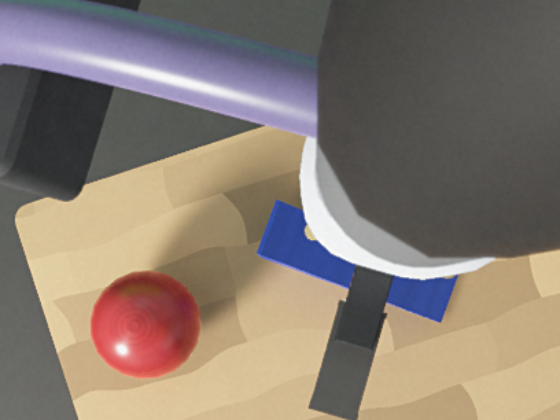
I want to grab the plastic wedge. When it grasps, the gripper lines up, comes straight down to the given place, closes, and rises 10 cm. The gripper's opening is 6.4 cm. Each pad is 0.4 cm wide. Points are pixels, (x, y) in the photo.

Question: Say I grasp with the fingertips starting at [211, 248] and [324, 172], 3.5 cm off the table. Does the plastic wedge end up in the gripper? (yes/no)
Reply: no
